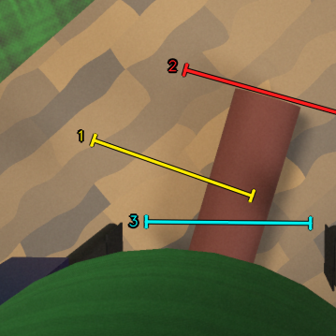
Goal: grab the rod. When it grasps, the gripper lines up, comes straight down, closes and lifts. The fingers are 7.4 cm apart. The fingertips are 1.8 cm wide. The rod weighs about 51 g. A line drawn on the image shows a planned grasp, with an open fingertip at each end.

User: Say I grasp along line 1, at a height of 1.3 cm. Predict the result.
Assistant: A finger hits the rod on the way in.
